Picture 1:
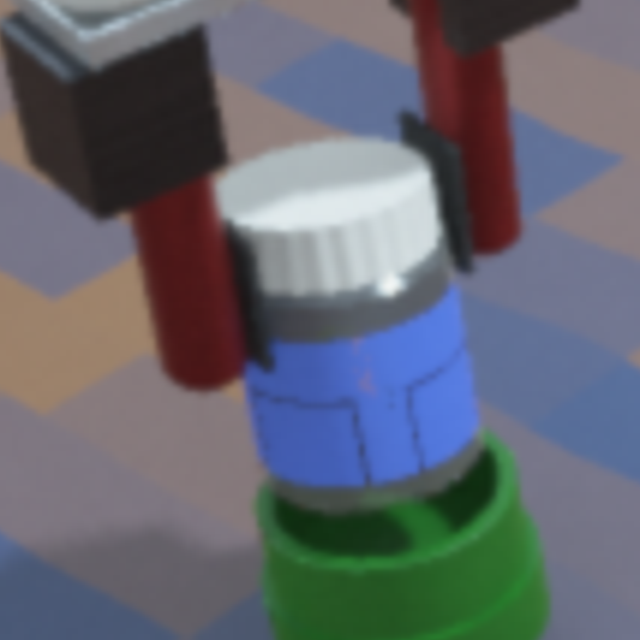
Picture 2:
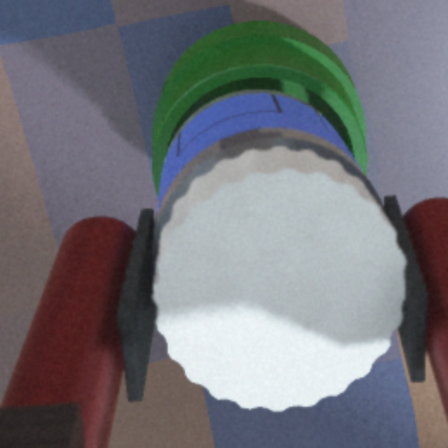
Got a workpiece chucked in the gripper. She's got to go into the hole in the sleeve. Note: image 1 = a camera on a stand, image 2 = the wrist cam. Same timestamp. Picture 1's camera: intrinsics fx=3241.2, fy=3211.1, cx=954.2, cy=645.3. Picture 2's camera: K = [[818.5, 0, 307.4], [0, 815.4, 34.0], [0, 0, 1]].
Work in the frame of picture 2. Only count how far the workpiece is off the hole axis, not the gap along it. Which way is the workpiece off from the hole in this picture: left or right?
left
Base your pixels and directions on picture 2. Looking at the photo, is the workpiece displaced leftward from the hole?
Yes
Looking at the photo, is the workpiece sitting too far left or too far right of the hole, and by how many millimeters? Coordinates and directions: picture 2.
Too far left, 1 mm
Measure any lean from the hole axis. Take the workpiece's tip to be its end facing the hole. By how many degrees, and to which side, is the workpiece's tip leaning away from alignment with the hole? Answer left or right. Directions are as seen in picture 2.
4.1 degrees, left
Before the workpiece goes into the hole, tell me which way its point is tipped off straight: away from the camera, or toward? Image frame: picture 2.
Away
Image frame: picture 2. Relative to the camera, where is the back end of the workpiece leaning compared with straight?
Toward the camera
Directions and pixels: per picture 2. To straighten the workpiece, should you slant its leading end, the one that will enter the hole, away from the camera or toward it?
toward
